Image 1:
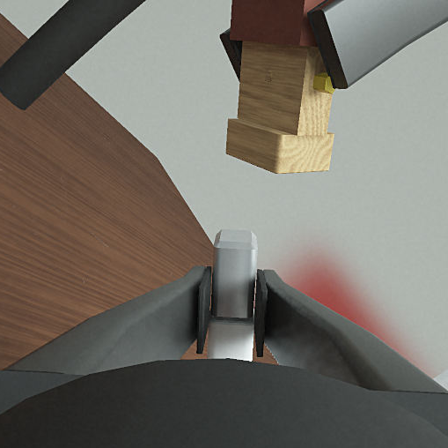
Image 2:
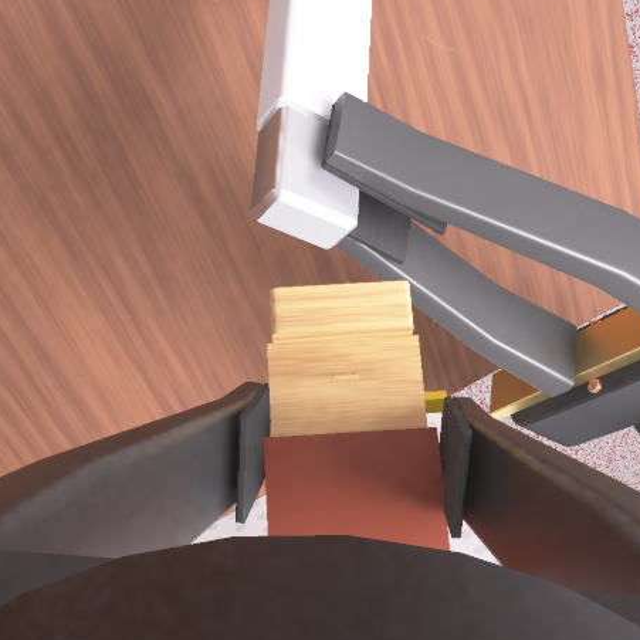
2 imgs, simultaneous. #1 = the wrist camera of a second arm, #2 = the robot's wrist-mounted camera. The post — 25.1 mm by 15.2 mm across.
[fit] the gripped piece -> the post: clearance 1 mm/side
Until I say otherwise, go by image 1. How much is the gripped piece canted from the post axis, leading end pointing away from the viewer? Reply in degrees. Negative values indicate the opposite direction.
7
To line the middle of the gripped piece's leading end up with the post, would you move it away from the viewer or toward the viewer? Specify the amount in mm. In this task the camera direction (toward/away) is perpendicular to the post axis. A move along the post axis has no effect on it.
Away, 5 mm
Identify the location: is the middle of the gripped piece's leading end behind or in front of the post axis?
In front
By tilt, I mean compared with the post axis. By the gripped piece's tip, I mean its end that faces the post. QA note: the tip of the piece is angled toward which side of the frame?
Left
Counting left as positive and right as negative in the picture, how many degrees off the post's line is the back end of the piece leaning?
-2°
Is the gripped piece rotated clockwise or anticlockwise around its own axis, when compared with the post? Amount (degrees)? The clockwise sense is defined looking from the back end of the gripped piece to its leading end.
Anticlockwise, 32°
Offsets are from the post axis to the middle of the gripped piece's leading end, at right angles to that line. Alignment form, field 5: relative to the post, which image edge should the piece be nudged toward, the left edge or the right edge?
Left edge
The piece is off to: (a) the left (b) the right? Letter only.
b
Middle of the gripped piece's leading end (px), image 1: (275, 161)
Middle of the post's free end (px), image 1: (236, 235)
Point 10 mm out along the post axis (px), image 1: (237, 207)
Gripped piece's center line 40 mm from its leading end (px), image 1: (289, 25)
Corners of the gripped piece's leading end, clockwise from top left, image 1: (223, 153), (275, 151), (330, 171), (275, 174)
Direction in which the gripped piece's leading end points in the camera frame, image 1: [-0.08, 0.89, 0.45]
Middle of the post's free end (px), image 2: (303, 225)
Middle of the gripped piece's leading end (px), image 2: (339, 305)
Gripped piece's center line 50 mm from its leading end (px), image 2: (354, 511)
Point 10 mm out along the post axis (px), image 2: (300, 259)
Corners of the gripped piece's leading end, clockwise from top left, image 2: (269, 287), (409, 279), (402, 321), (275, 328)
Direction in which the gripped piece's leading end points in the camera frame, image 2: [-0.07, -0.95, 0.29]
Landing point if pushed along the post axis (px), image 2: (345, 210)
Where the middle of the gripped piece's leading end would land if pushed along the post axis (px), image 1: (269, 240)
